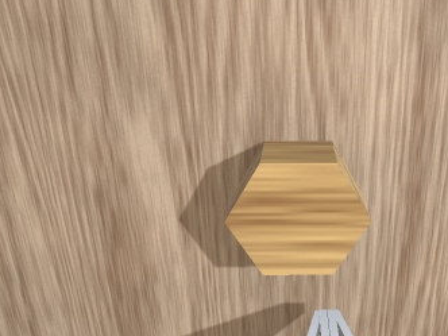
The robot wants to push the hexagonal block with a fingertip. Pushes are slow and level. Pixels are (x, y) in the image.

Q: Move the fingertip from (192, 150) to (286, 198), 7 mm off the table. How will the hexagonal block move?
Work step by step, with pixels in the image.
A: In the image, it goes mostly right.
The center of mass is at (298, 206).
The push's line passes through the center of mass.
Pushing right, through the center of mass, slides it with almost no turn.
Answer: It slides along with almost no turn.
